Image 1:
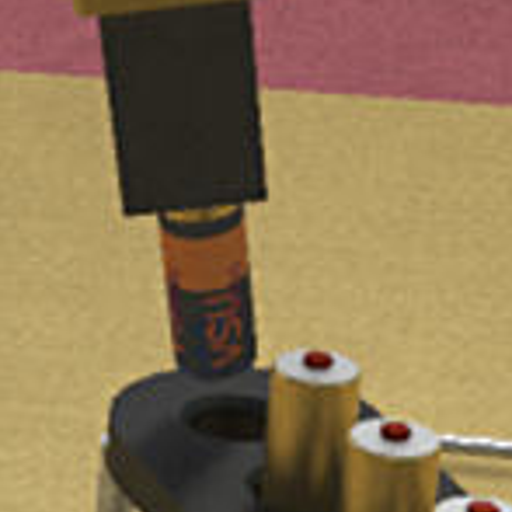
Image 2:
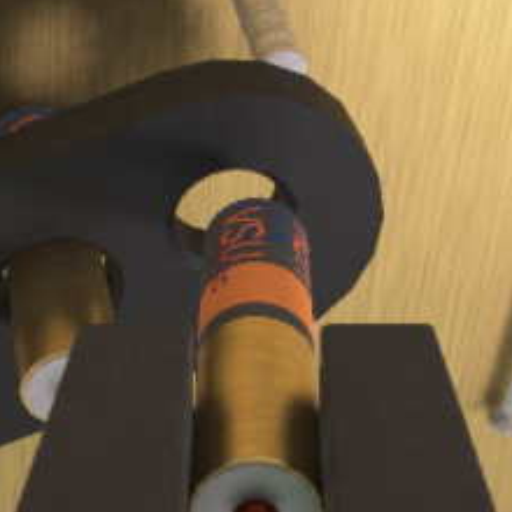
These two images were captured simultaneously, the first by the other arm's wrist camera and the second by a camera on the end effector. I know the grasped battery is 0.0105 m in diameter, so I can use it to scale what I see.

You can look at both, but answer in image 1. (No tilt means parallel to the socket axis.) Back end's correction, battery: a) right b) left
a
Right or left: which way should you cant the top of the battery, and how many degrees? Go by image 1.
Right, 9 degrees
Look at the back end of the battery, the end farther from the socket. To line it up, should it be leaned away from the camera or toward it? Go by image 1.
Away
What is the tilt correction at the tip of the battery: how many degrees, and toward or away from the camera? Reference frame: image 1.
12° toward the camera
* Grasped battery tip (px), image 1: (216, 358)
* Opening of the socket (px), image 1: (236, 417)
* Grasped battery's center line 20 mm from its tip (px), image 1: (201, 221)
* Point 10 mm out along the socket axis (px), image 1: (243, 343)
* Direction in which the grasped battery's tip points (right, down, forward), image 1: [0.12, 0.80, 0.59]
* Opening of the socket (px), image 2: (232, 223)
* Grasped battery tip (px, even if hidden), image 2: (256, 242)
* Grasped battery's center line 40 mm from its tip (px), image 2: (256, 483)
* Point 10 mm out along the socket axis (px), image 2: (250, 282)
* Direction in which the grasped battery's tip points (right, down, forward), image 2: [0.00, -0.52, 0.85]
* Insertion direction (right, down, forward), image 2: [-0.19, -0.66, 0.73]
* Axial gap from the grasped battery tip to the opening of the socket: 7.5 mm
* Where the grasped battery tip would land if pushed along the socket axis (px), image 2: (242, 198)
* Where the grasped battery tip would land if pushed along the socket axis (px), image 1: (211, 413)
